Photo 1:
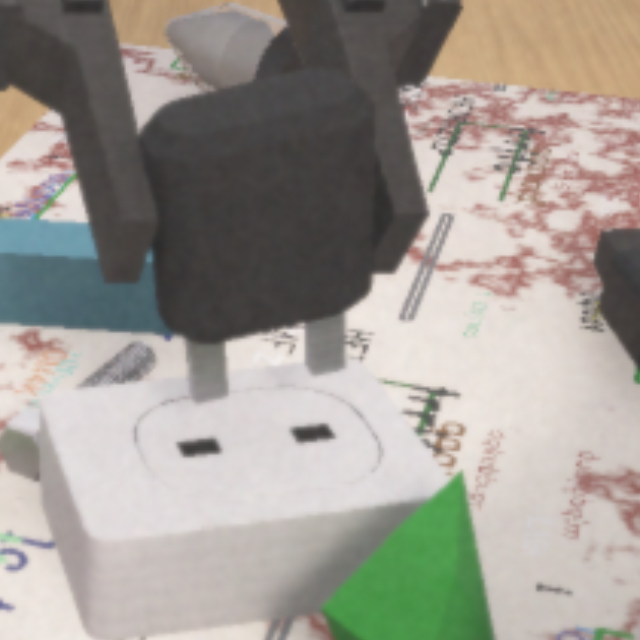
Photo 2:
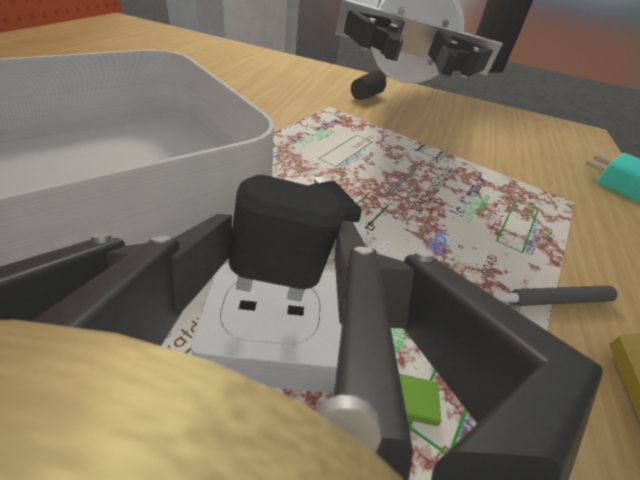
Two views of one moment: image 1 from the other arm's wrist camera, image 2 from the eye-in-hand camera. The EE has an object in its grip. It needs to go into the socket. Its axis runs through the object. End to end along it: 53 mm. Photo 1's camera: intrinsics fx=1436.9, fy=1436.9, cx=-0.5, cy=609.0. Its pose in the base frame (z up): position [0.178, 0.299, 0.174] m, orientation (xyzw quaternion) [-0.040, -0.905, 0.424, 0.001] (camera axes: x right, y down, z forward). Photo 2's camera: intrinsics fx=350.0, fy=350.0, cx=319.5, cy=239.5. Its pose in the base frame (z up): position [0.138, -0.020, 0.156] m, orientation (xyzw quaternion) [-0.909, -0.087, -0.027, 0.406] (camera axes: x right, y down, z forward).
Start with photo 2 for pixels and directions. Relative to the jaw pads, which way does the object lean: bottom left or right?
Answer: left

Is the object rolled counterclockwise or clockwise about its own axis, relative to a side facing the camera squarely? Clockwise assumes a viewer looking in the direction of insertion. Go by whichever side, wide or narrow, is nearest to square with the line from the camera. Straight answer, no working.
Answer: counterclockwise

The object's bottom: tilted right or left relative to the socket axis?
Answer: left

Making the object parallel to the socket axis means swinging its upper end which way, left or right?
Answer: left

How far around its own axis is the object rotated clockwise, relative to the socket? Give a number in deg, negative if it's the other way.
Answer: 0.0

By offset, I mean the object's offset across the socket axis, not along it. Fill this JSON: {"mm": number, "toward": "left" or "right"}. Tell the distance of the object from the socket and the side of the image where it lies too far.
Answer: {"mm": 1.5, "toward": "left"}

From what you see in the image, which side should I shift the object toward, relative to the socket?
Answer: The right
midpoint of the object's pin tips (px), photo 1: (267, 382)
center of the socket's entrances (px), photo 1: (256, 440)
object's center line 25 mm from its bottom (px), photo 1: (262, 260)
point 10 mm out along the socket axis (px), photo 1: (260, 394)
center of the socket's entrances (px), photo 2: (271, 307)
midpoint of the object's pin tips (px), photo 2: (269, 292)
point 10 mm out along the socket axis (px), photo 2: (272, 294)
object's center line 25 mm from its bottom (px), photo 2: (279, 252)
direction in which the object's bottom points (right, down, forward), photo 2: [-0.25, 0.72, 0.65]
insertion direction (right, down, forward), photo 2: [-0.12, 0.73, 0.67]
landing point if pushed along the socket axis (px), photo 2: (268, 309)
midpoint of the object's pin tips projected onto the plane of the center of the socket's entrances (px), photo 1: (261, 437)

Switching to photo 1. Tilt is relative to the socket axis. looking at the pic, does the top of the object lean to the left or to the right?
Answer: left

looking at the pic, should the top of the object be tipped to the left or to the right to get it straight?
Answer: right

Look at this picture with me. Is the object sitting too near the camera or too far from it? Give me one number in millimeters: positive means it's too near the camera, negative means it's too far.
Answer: -1.3 mm

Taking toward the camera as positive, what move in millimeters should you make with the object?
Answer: 1.3 mm

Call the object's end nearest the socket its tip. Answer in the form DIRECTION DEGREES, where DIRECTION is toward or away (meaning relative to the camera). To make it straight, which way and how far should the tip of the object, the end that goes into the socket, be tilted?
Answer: toward 3.2
